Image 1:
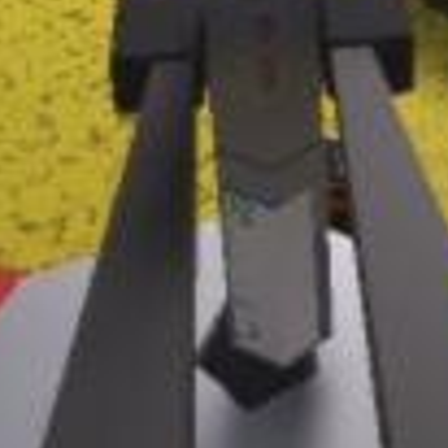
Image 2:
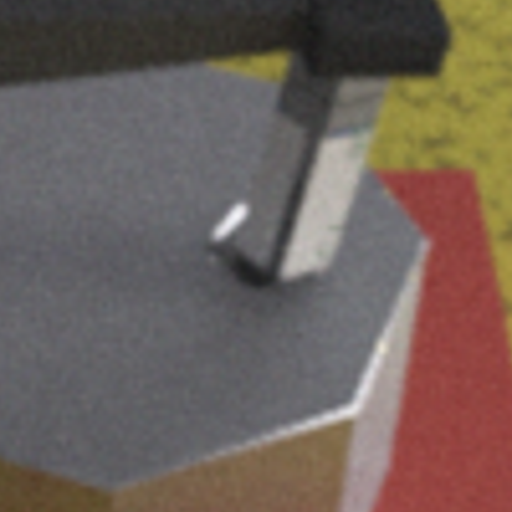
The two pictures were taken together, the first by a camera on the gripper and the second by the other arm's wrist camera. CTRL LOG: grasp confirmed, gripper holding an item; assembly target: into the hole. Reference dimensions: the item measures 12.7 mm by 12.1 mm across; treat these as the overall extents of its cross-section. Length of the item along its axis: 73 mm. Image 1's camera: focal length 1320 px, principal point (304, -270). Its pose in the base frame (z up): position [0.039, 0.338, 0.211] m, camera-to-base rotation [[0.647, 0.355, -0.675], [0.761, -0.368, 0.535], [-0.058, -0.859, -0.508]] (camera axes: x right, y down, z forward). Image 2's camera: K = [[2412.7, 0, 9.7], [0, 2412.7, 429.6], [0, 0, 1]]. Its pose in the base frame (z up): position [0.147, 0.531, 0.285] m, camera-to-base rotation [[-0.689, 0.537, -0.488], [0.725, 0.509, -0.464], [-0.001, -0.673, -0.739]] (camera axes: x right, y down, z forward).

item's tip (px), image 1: (281, 326)
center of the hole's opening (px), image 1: (257, 348)
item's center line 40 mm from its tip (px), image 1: (263, 60)
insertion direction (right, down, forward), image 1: [0.06, 0.86, 0.51]
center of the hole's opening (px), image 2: (266, 246)
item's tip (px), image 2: (281, 249)
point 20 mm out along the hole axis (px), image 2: (278, 132)
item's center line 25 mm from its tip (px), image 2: (326, 104)
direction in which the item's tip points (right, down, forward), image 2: [-0.14, 0.67, 0.73]
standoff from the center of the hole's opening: 0.24 cm
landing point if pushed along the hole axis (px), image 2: (279, 262)
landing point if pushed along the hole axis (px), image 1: (282, 338)
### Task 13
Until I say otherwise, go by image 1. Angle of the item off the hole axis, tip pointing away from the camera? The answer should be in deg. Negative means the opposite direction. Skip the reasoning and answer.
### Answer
-8.0
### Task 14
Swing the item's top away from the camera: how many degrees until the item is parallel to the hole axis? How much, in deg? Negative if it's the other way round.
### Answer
-8.0
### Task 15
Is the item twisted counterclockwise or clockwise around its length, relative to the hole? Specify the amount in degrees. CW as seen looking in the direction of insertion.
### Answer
counterclockwise, 9.9°
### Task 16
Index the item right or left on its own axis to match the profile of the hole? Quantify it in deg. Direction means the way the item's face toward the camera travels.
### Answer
left, 9.9°
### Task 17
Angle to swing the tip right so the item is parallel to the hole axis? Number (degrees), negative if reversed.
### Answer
+1.7
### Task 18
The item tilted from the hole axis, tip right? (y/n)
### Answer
no
